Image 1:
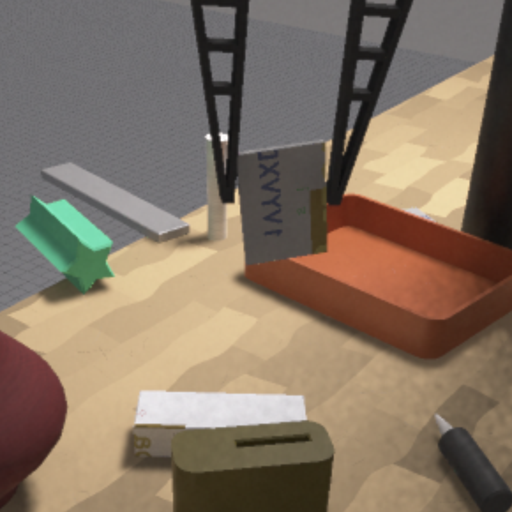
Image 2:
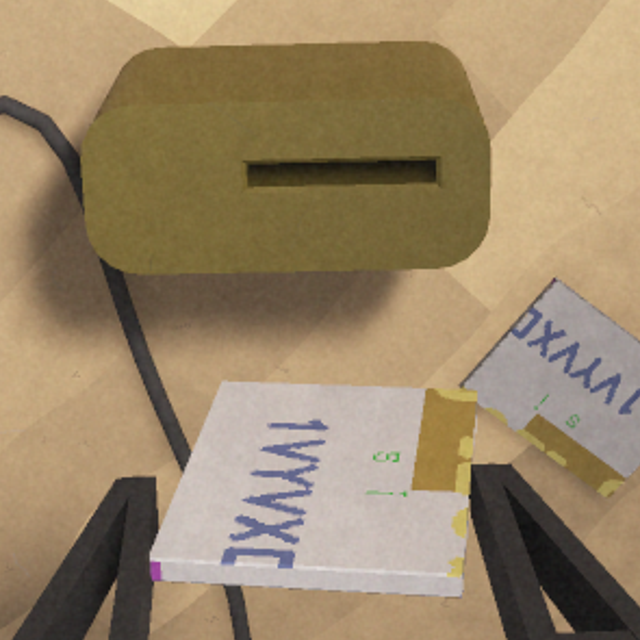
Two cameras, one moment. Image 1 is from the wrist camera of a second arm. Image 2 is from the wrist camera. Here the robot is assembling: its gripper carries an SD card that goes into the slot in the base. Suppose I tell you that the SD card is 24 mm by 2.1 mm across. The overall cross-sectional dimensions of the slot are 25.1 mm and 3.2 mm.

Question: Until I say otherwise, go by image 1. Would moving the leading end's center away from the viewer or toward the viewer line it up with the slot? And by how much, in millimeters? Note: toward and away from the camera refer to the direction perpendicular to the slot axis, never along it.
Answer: 2.0 mm away

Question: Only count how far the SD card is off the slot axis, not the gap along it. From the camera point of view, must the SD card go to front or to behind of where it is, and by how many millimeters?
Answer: To behind, 2.0 mm
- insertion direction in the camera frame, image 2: [0.04, -0.36, 0.93]
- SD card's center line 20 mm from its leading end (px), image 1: (282,190)
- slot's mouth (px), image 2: (341,175)

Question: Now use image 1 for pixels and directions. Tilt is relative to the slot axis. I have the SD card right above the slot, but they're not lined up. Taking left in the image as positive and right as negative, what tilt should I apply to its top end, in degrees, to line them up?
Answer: -6°

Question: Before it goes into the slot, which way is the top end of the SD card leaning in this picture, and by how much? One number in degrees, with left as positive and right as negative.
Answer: 6°
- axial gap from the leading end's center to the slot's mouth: 67.3 mm
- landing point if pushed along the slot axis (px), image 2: (342,189)
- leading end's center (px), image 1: (286,257)
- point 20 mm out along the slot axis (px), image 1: (276,391)
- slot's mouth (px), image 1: (273,440)

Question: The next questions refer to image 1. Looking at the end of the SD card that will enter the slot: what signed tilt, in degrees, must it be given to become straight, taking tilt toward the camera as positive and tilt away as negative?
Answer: 4°

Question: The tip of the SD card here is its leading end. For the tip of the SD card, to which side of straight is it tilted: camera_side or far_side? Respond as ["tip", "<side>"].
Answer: ["tip", "far_side"]
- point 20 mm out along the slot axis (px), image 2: (342,220)
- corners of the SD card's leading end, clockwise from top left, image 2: (222,380), (477,389), (477,409), (223,400)
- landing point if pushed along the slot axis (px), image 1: (274,444)
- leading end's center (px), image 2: (348,394)

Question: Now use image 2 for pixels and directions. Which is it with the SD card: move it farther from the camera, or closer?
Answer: Move it closer to the camera, 2.0 mm.

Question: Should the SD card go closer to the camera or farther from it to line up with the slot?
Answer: Closer

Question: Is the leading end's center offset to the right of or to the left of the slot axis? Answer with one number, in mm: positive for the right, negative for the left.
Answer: 0.1
